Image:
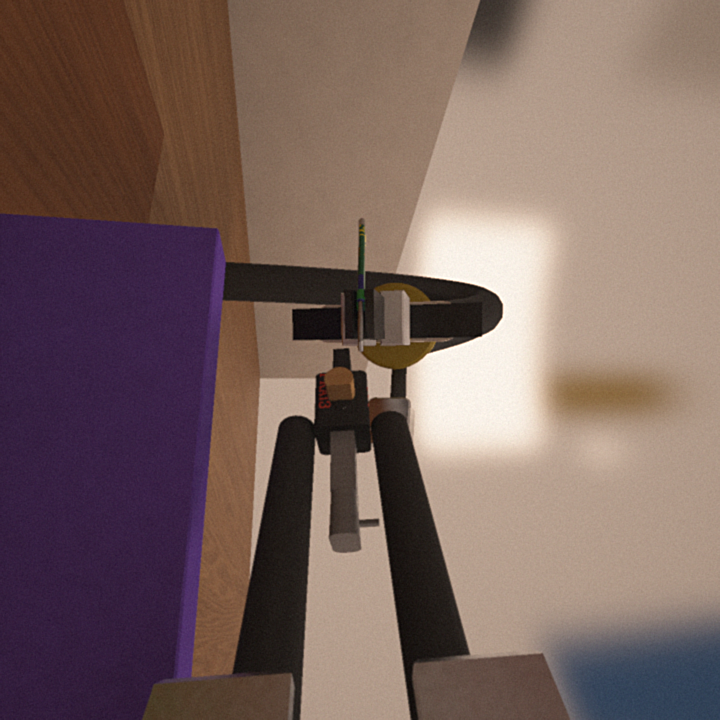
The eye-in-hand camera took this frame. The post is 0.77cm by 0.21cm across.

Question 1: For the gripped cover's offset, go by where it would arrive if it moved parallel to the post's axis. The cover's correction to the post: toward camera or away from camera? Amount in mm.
Away from camera, 3.4 mm.

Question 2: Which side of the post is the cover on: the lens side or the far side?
the lens side

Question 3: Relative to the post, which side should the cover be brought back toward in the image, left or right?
Right

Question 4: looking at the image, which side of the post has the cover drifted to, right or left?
left

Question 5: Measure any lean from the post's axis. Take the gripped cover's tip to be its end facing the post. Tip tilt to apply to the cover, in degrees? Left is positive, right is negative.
-3°

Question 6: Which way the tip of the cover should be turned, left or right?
It should be turned to the right.

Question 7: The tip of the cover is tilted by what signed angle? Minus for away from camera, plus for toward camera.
-2°

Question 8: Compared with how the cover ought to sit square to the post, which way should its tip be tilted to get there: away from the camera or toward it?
Toward it

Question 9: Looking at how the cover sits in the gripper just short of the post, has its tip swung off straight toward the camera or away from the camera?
Its tip has swung 2° away from the camera.
